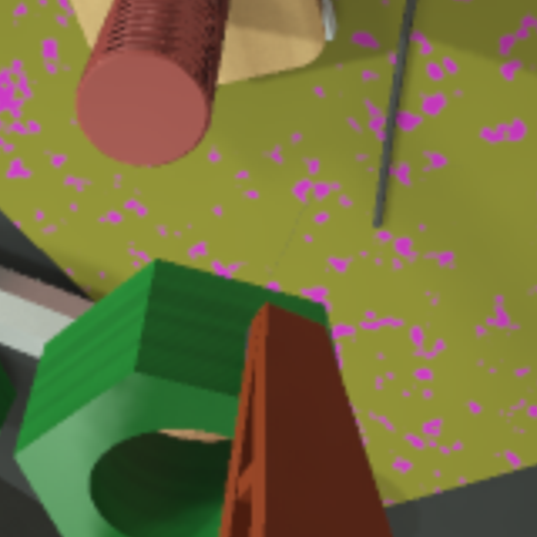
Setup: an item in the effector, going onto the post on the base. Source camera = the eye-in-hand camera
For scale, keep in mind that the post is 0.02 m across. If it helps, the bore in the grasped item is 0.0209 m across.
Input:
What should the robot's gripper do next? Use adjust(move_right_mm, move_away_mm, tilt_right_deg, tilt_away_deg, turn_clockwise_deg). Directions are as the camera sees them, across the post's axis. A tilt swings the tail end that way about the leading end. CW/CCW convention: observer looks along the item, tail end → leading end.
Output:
adjust(-13.6, -9.5, 0, -1, 0)
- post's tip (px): (141, 111)
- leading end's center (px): (201, 380)
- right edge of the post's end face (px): (205, 122)
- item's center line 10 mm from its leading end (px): (193, 446)
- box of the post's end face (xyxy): [78, 55, 205, 164]
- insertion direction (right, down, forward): [0.05, -0.75, 0.66]
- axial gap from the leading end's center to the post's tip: 42 mm
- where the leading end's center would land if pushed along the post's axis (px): (224, 182)
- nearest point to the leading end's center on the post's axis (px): (92, 298)
